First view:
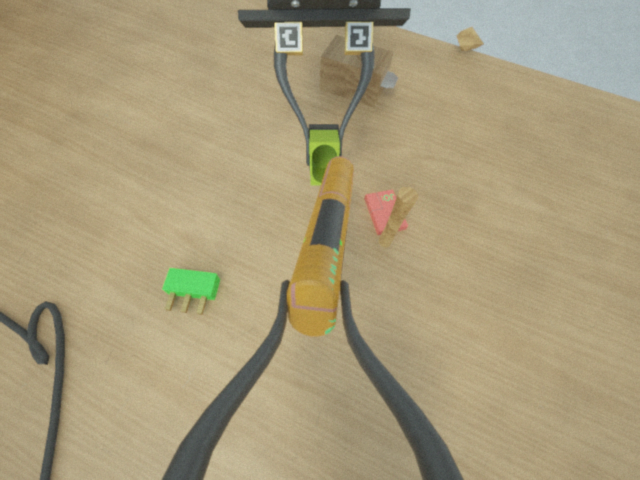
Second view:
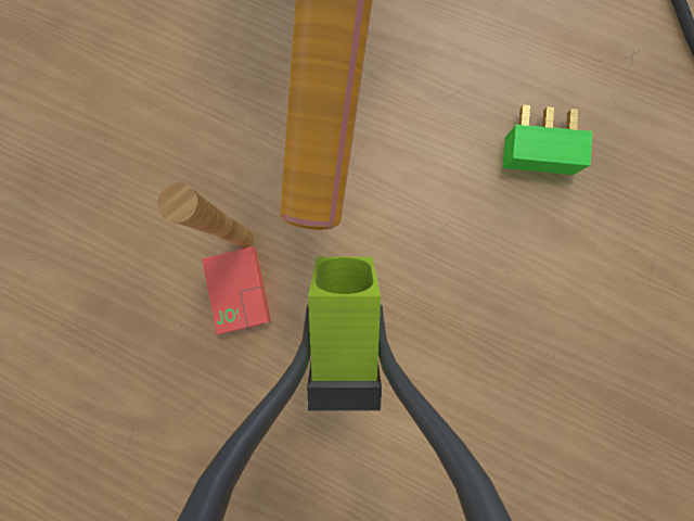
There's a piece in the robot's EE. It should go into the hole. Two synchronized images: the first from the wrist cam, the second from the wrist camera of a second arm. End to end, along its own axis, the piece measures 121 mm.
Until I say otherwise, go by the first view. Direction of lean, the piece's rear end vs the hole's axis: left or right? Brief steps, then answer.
Tip at (339, 176)
50 mm back along its center line: (332, 213)
If it were straight, that would be at (345, 214)
The difference has a component of 13.1 px left
At about 1.87 px/mm, that's 13.1 / 1.87 = 7.0 mm
Its rear end leans asin(7.0 / 50) = 8° that way, so its tip points right
Answer: Left

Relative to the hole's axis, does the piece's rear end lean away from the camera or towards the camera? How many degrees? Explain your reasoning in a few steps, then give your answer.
If it were straight, the piece would be seen about 24° from end-on
It's seen about 23° from end-on
Its rear end leans 24 - 23 = 1° towards the camera, so its tip points away from the camera
Answer: 1 degree towards

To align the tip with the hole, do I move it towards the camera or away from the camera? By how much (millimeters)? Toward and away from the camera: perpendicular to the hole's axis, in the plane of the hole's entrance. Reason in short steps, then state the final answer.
The first view: tip at (339, 176), hole at (324, 164)
The second view: tip at (312, 216), hole at (344, 273)
Let g be the gap along the axis, d the offset away from the first view's camera, and s the offset to the right in the first view
s ≈ 9.7 mm
In the first view it looks 8.3 mm out along the axis: 0.36 g + 0.93 d - 0.05 s = 8.3
In the second view it looks 17.5 mm out along the axis: 0.92 g + 0.4 d - 0.04 s = 17.5
Solving: g = 18.4 mm, d = 2.3 mm
Answer: 2.3 mm towards

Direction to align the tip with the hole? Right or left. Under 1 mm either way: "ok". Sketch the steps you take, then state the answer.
Tip at (339, 176), hole at (324, 164)
Gap along the axis ≈ 18.6 mm
Pushed straight in, it lands at (338, 166)
Its miss has a component of 13.7 px right
Scale that way ≈ 1.41 px/mm
Offset = 13.7 / 1.41 = 9.7 mm
Answer: Left

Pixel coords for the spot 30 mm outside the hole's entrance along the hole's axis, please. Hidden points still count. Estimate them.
(325, 182)

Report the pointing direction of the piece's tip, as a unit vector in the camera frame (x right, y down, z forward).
[0.14, -0.57, 0.81]

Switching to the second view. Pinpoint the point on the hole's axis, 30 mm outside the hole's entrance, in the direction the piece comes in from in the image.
(344, 179)

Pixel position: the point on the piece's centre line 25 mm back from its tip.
(321, 130)

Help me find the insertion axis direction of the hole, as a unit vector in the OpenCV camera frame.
[0.00, 0.92, 0.38]

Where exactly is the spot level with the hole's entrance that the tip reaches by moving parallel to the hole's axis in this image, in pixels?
(314, 272)
